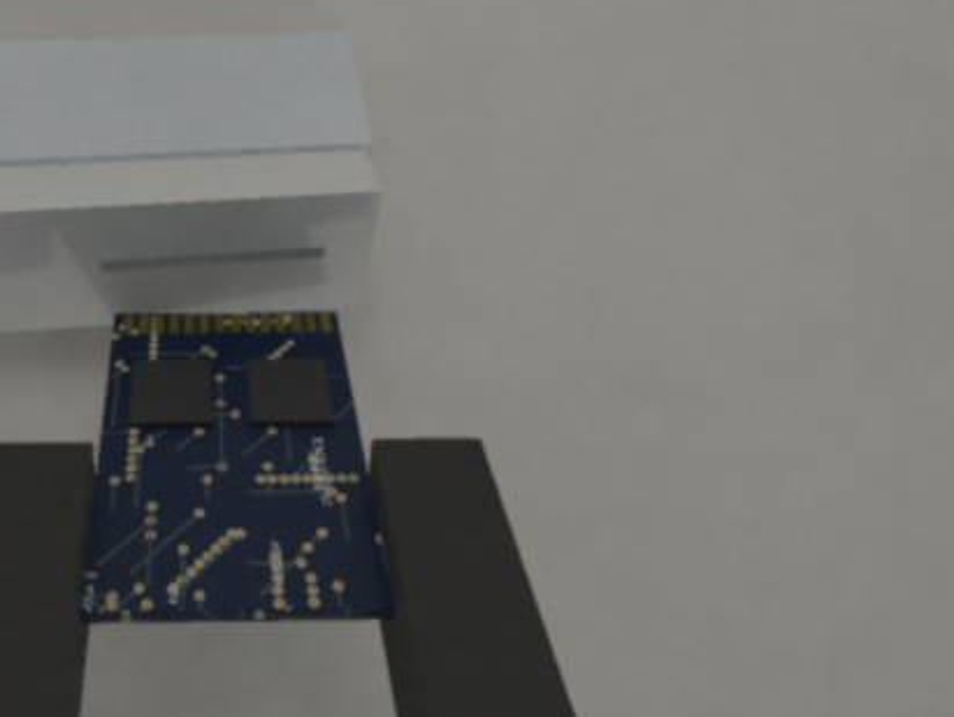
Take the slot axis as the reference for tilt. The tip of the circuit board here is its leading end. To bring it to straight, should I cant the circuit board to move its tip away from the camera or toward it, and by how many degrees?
Tip toward the camera, 8°
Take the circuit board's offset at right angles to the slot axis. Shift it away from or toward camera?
Toward
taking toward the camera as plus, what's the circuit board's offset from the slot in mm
-8.5 mm
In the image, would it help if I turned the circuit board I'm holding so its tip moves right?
No
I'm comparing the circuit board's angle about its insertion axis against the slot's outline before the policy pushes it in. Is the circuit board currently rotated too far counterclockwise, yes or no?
Yes.
